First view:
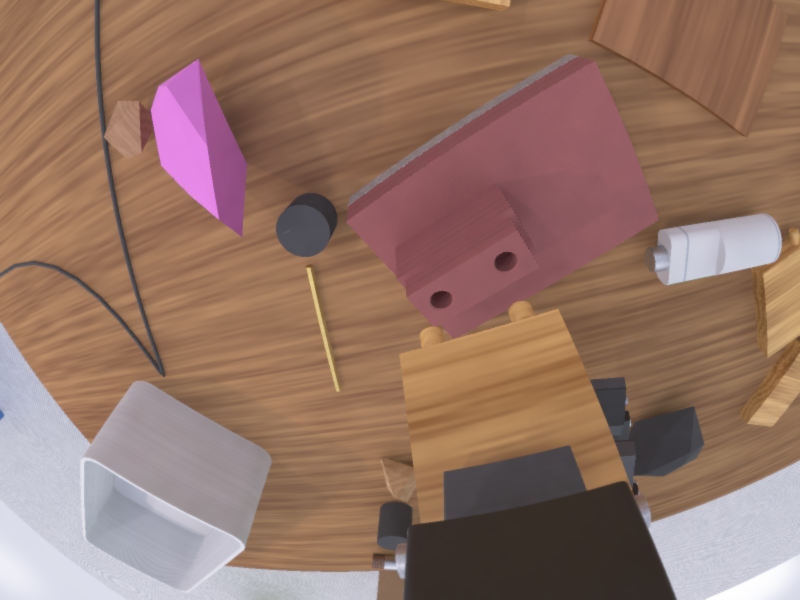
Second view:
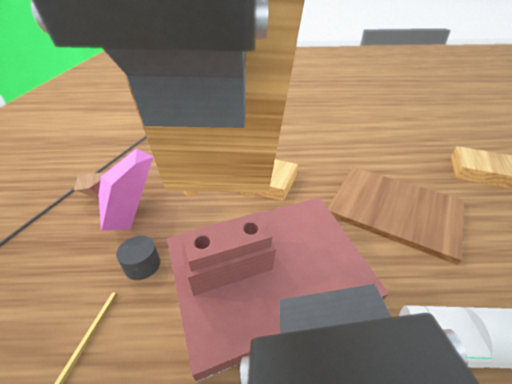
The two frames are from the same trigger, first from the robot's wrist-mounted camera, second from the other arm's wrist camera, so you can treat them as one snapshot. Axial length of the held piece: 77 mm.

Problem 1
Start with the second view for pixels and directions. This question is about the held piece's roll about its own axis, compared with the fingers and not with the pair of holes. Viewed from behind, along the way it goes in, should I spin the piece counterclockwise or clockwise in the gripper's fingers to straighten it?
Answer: clockwise
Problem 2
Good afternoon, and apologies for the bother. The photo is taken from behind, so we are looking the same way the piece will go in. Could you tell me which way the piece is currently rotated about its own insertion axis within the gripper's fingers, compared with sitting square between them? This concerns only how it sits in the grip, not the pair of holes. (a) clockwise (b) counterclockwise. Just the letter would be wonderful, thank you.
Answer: b
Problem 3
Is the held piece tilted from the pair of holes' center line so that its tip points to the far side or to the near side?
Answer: far side
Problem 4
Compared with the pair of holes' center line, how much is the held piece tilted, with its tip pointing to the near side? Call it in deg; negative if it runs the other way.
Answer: -9
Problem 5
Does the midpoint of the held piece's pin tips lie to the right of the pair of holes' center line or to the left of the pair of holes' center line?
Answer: left
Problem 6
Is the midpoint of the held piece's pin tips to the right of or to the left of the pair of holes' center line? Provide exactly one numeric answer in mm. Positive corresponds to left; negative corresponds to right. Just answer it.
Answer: 2.0
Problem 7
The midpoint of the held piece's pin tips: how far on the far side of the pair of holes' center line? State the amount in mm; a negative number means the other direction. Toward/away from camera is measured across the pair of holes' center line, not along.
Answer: 5.8
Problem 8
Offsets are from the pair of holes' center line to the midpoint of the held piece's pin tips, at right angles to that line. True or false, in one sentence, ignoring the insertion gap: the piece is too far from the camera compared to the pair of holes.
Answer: True, it is too far from the camera.
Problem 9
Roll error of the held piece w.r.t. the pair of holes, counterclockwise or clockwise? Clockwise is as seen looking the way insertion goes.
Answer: clockwise
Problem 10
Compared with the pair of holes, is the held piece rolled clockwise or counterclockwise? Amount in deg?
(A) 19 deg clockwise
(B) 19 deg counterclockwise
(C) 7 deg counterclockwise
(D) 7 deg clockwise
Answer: A
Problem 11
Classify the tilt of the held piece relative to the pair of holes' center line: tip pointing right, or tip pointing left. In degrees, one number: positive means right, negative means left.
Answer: 0
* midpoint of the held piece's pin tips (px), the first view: (475, 320)
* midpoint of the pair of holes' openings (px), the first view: (473, 282)
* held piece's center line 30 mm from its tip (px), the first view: (503, 422)
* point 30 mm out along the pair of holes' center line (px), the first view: (493, 349)
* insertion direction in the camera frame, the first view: [-0.04, -0.60, 0.80]
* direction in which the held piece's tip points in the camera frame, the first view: [-0.10, -0.70, 0.70]
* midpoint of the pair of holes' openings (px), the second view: (227, 234)
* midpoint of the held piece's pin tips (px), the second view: (219, 191)
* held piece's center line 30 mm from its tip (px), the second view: (216, 140)
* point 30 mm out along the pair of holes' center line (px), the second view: (224, 190)
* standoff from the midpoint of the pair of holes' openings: 23.6 mm
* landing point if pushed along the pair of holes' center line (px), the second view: (222, 225)
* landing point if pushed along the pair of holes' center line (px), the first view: (461, 270)
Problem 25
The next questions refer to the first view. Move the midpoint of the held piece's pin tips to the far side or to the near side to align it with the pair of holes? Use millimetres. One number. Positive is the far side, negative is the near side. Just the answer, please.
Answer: 5.6
